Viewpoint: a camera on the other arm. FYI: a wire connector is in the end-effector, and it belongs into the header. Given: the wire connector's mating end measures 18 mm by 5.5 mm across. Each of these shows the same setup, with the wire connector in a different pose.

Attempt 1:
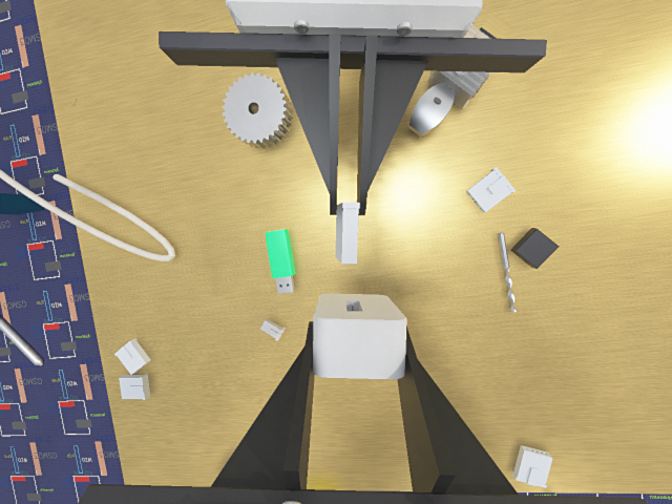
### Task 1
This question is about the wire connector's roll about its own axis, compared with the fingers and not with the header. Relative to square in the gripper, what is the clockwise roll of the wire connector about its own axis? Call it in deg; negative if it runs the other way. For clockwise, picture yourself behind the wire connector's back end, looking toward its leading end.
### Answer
-8
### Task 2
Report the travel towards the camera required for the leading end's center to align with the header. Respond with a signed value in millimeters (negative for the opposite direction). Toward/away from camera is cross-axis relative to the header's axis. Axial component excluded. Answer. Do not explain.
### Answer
0
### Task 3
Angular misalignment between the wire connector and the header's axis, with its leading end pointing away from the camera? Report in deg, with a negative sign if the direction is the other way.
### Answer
2
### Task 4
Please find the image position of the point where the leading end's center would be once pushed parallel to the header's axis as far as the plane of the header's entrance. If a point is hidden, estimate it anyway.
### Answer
[344, 305]

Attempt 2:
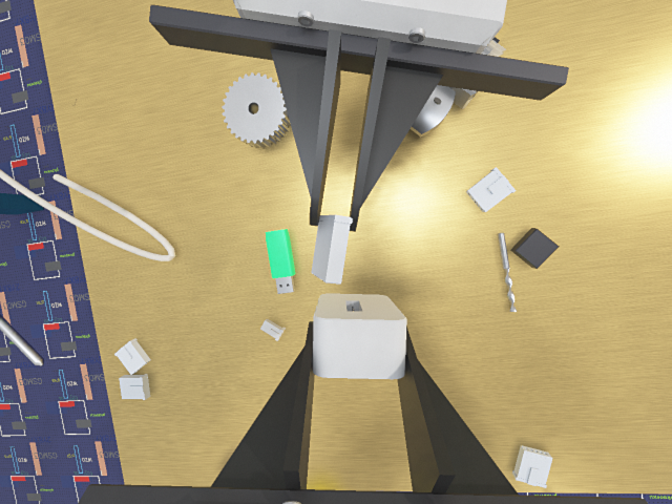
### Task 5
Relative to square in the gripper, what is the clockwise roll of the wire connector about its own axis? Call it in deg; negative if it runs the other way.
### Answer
-20
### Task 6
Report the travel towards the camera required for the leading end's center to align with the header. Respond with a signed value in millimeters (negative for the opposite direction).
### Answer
-11
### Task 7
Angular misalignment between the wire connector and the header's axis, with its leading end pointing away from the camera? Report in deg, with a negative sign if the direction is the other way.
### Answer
1
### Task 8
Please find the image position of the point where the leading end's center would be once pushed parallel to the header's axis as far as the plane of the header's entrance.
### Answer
[324, 311]
